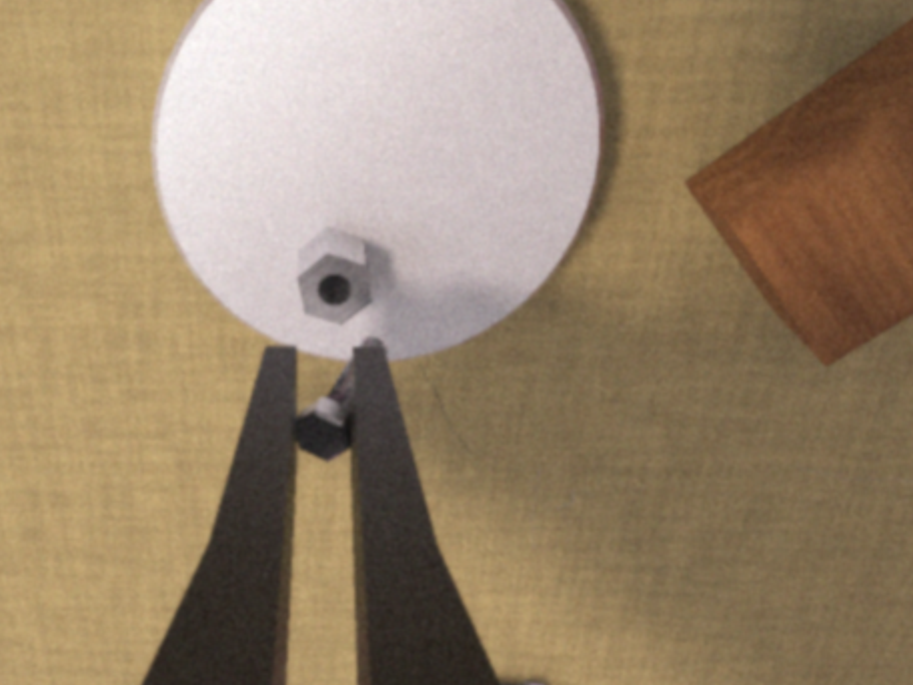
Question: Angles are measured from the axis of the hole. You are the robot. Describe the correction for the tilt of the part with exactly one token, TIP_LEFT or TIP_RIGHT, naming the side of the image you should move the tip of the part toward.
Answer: TIP_LEFT
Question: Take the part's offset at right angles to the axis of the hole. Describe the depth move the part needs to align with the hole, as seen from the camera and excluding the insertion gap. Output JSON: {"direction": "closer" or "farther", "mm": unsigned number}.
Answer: {"direction": "closer", "mm": 5}
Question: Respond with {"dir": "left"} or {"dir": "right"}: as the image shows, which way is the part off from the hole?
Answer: {"dir": "right"}
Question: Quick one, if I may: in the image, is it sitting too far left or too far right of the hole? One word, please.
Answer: right
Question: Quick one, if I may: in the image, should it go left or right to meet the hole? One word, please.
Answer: left
